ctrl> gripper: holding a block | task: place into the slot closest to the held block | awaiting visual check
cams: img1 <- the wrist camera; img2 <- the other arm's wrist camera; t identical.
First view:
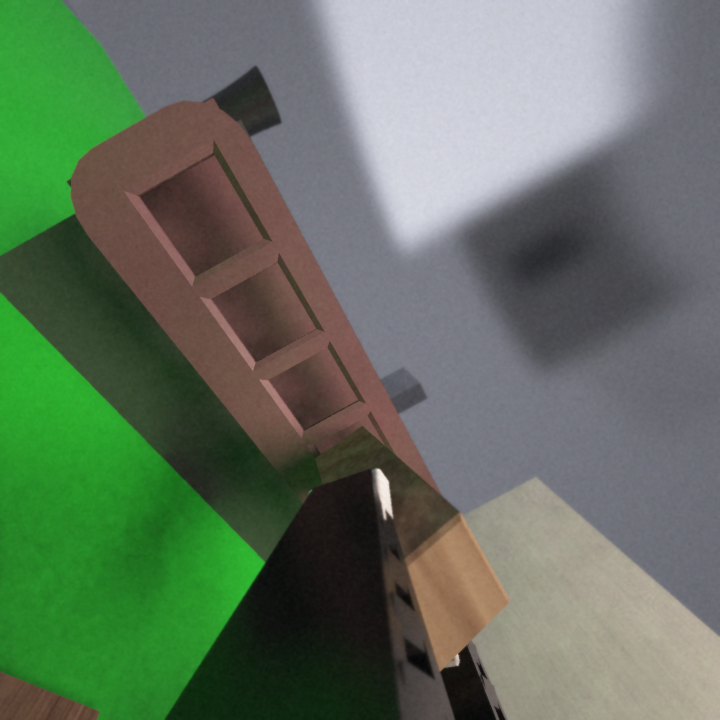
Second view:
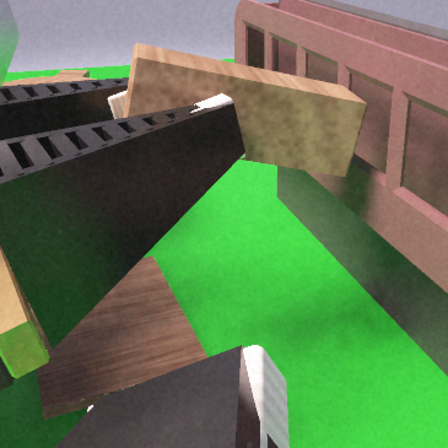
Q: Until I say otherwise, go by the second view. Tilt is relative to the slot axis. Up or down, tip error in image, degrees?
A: Down 16°
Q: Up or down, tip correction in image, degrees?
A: Up 16°
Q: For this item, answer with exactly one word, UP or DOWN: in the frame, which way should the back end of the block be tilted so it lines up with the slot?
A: DOWN
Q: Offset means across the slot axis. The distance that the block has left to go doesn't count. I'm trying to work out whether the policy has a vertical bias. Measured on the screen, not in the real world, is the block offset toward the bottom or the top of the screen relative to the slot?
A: Bottom
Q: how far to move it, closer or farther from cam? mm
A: closer, 1.1 mm
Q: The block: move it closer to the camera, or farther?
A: Closer
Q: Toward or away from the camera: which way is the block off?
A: Away from the camera
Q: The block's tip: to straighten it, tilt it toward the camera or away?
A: Away, by 5°.
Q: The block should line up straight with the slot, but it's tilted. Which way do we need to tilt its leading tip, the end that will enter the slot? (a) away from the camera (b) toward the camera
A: a
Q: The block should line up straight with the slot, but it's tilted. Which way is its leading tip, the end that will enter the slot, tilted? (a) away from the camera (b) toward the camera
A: b
